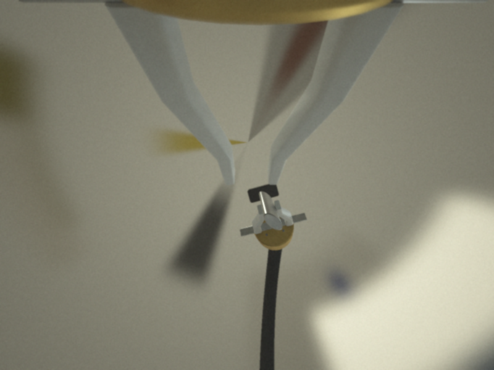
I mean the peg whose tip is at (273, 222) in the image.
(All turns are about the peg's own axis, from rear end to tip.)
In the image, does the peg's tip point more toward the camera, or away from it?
toward
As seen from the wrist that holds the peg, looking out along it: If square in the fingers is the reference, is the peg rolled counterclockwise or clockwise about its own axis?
clockwise
